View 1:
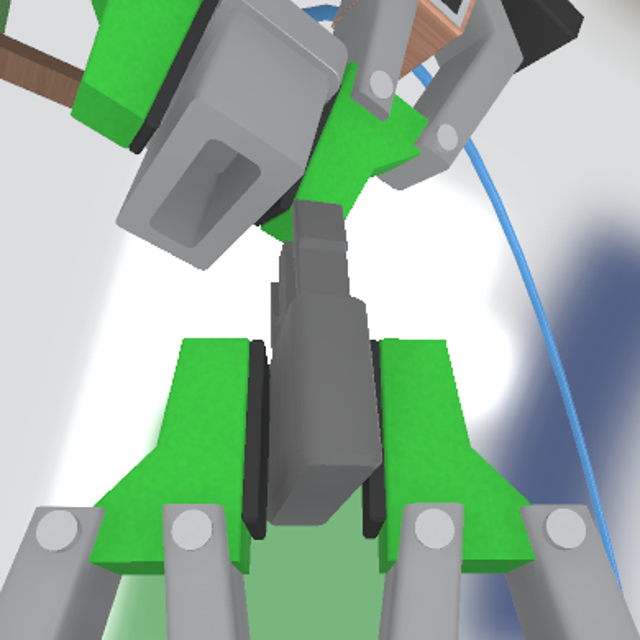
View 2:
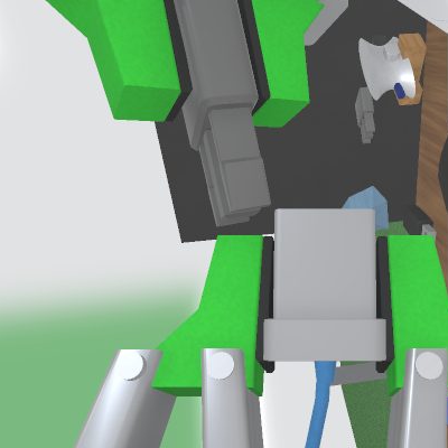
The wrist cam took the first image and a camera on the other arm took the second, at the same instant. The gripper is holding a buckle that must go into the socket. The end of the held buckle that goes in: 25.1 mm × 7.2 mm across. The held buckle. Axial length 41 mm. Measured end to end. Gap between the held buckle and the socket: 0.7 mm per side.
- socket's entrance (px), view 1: [200, 200]
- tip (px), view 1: [302, 250]
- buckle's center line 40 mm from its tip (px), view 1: [316, 492]
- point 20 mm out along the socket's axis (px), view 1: [160, 306]
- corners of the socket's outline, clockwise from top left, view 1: [211, 135], [265, 170], [192, 250], [146, 225]
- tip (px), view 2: [241, 216]
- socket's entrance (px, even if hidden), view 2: [325, 229]
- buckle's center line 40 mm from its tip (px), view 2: [196, 18]
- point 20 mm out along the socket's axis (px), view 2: [325, 138]
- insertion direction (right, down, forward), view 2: [0.00, 0.99, -0.12]
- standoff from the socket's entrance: 1.7 mm
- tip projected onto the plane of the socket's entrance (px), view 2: [240, 225]
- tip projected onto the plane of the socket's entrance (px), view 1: [305, 242]

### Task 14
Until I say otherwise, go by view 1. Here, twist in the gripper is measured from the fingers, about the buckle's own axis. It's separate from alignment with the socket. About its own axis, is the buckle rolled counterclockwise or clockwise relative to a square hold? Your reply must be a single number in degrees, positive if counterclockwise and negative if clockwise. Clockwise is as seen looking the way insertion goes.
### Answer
-13

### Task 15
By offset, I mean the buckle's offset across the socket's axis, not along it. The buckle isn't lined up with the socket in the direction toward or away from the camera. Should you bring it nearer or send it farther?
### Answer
Nearer

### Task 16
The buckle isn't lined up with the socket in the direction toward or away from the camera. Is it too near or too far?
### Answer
Too far

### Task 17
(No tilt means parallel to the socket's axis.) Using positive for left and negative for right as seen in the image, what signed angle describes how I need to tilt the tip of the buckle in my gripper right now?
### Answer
-14°

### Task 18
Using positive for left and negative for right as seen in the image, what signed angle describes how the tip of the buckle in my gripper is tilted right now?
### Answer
14°

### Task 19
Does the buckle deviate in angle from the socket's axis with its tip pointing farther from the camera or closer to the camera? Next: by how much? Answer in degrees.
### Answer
farther, 5°

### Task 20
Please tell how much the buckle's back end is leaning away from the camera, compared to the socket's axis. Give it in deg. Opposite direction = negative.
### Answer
-5

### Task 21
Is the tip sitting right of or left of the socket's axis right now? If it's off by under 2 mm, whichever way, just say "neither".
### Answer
right

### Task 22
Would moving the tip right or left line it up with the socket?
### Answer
left

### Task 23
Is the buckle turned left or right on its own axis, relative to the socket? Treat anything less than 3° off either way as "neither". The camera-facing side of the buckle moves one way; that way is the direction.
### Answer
left
